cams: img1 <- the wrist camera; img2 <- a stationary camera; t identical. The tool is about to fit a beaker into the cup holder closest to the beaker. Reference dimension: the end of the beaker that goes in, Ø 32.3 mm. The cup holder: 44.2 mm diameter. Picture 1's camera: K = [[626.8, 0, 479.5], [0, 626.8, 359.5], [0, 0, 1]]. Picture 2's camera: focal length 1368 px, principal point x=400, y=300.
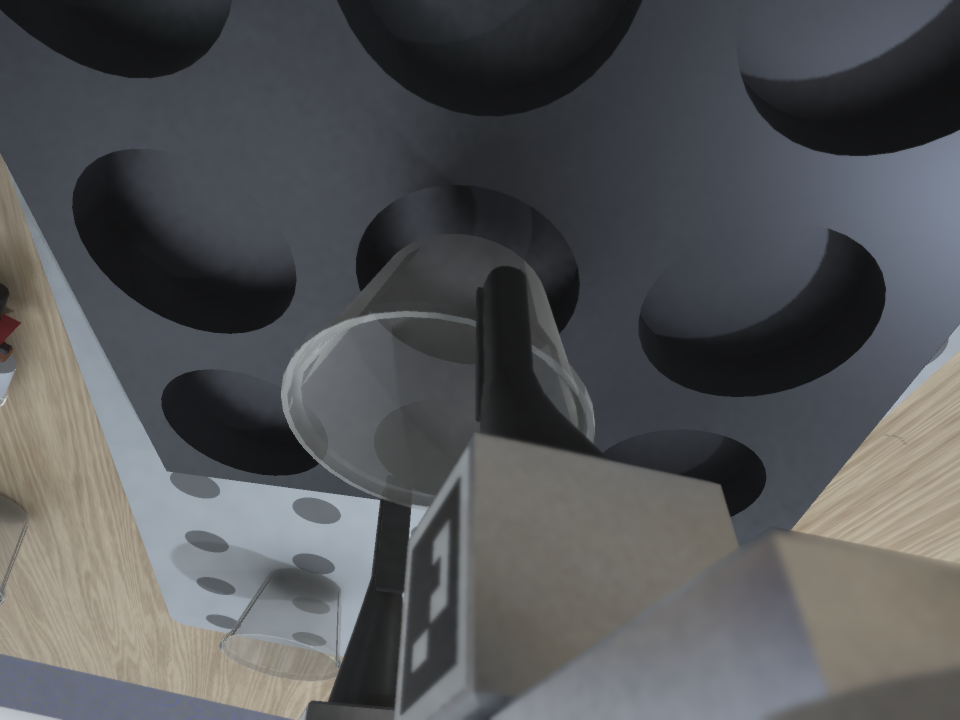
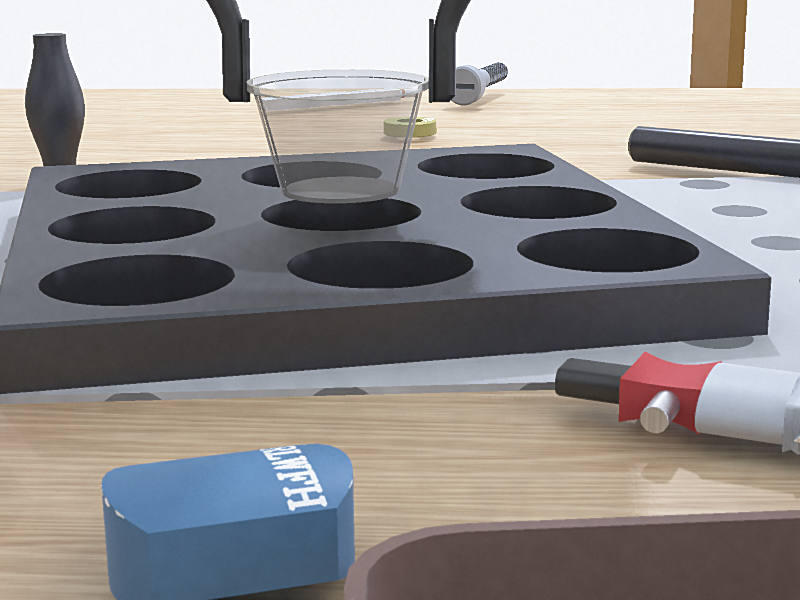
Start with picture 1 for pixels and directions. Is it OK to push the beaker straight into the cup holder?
Yes. It's lined up and straight, so push it straight in.
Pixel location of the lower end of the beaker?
x=462, y=305
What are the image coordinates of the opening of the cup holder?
x=466, y=286
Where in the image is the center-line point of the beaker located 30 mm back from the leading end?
x=436, y=429
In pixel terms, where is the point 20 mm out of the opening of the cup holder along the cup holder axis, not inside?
x=451, y=357
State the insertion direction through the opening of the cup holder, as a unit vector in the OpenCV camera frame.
[0.12, -0.71, 0.70]
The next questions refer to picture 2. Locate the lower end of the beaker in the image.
x=340, y=190
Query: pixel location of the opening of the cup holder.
x=341, y=212
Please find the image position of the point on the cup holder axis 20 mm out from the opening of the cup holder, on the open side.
x=339, y=140
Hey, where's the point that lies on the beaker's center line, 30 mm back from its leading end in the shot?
x=338, y=80
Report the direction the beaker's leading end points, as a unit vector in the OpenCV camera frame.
[0.01, 0.96, 0.28]
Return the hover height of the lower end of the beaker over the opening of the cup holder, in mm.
6.0 mm
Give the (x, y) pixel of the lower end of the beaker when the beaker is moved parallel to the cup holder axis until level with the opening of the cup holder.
x=341, y=212
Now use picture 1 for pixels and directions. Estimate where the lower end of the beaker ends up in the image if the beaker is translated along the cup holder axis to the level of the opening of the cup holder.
x=466, y=286
